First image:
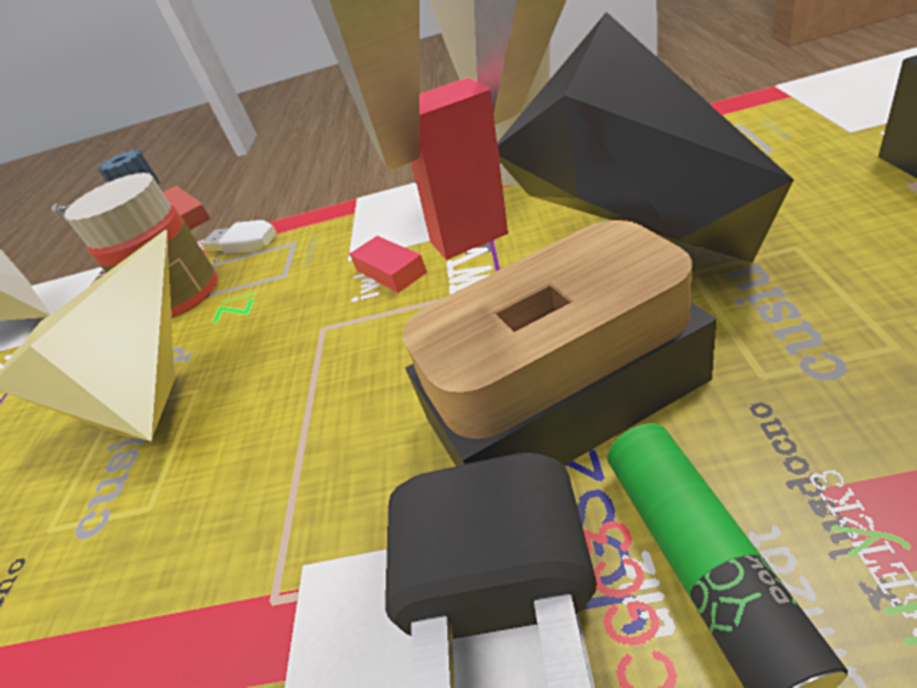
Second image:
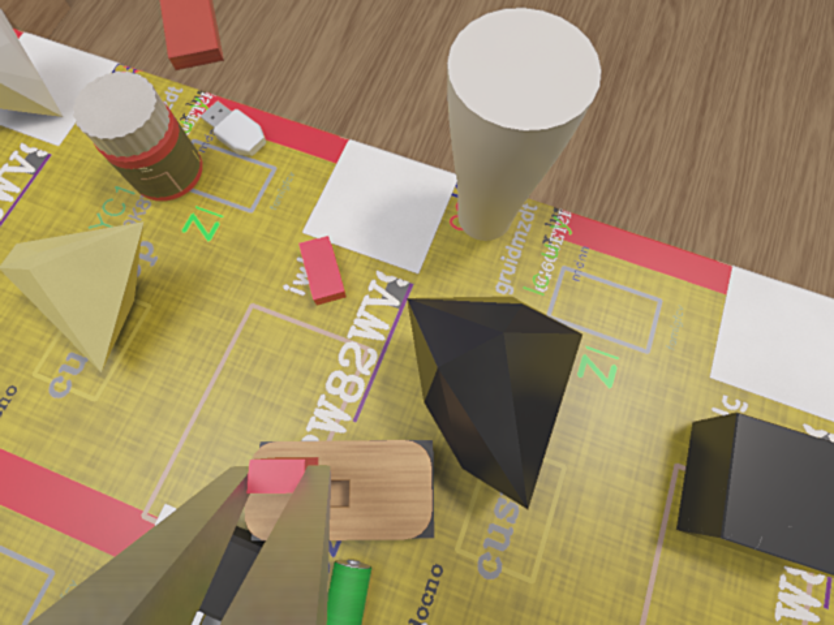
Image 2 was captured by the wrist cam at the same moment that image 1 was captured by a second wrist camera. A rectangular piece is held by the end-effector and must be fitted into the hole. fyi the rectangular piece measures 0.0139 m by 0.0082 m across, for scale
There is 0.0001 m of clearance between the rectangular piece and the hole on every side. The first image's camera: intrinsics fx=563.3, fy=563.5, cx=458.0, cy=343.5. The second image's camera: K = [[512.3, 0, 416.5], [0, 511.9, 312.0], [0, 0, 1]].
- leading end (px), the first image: (468, 238)
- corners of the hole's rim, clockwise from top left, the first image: (494, 311), (549, 283), (571, 301), (513, 331)
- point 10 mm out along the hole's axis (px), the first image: (524, 269)
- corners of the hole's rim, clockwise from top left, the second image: (307, 480), (349, 480), (348, 507), (306, 507)
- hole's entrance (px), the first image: (532, 306)

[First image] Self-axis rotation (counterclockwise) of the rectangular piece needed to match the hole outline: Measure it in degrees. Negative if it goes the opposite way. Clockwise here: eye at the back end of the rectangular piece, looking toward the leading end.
0.0

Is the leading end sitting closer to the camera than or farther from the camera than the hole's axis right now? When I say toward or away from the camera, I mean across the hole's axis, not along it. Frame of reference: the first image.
farther
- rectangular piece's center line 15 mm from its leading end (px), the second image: (286, 473)
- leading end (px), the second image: (295, 470)
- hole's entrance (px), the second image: (327, 493)
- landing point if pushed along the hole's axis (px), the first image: (487, 306)

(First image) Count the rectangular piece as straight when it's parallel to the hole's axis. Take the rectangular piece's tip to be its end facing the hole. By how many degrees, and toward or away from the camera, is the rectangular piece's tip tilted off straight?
2.4 degrees, away from the camera.

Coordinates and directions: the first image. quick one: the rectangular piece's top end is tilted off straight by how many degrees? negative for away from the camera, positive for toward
+2.4°
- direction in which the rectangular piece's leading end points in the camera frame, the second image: [-0.06, 0.25, 0.97]

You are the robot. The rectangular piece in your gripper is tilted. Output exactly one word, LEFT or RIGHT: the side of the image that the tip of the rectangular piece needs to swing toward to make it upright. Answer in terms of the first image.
RIGHT
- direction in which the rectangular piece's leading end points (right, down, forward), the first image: [0.17, 0.71, 0.68]
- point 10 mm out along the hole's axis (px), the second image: (322, 494)
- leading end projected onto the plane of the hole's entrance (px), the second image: (306, 472)

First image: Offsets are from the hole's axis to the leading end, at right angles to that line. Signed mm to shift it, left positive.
-9.5 mm

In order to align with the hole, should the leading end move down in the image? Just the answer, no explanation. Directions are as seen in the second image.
yes

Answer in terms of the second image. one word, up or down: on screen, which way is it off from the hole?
up
